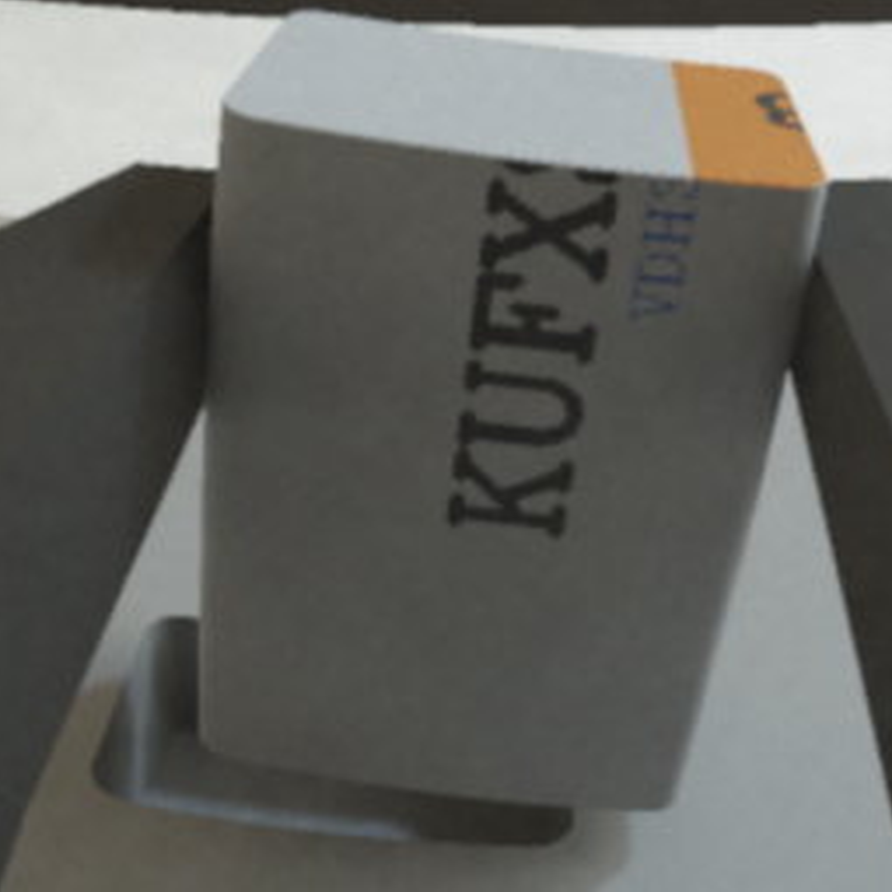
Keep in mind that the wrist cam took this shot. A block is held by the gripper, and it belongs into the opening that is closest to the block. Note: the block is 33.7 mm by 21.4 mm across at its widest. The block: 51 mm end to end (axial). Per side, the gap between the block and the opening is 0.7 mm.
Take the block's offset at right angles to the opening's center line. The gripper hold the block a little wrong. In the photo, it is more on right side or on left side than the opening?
Right side

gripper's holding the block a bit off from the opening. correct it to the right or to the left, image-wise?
to the left

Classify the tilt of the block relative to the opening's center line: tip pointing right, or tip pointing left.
Left

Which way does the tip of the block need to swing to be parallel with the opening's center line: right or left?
Right

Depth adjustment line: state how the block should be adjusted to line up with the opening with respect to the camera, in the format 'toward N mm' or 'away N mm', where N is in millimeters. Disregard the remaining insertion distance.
away 0.9 mm

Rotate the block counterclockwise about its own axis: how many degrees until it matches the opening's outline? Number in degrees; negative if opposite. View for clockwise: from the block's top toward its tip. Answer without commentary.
2

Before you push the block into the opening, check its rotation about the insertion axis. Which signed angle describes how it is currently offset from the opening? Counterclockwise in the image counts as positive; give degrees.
-2°

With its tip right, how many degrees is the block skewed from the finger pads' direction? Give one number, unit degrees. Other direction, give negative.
-7
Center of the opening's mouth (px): (341, 728)
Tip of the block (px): (449, 696)
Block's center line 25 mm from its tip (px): (483, 446)
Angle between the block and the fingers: 91 degrees
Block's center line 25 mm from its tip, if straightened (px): (460, 444)
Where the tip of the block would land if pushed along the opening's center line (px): (447, 740)
